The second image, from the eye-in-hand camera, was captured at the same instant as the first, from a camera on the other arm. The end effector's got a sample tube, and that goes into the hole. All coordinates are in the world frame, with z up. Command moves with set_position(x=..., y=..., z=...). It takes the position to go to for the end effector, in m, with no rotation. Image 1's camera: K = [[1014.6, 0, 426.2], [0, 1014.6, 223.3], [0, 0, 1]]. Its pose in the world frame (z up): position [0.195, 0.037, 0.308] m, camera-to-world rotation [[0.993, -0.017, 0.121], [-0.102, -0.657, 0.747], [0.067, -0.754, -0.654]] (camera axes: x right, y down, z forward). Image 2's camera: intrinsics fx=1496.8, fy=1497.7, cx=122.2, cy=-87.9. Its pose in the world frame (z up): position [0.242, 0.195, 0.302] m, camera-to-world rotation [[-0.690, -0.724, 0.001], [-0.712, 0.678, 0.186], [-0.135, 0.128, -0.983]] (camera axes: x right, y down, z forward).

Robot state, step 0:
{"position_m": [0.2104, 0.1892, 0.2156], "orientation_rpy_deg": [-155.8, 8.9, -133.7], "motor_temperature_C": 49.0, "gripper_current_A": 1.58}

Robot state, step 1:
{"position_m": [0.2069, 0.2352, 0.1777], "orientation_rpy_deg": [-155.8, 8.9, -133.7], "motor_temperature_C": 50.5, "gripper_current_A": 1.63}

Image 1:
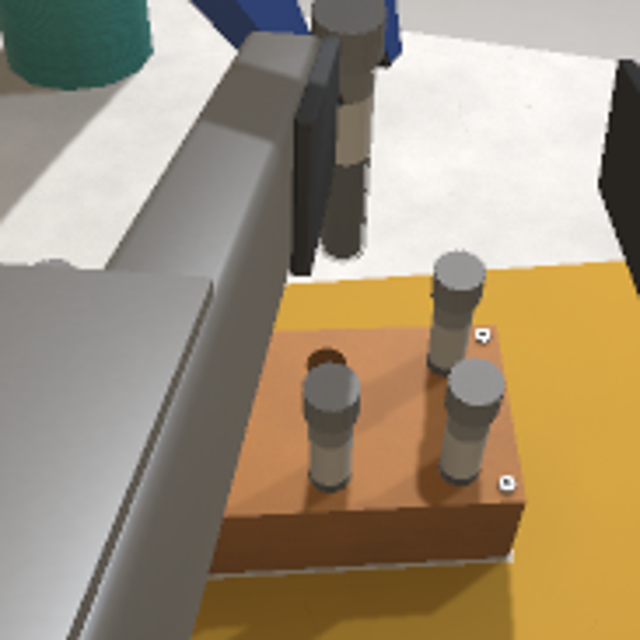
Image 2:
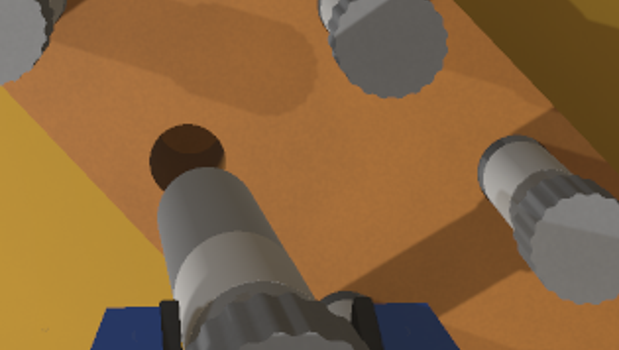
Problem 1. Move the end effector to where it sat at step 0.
set_position(x=0.2104, y=0.1892, z=0.2156)

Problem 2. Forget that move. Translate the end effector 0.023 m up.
set_position(x=0.2069, y=0.2352, z=0.2007)
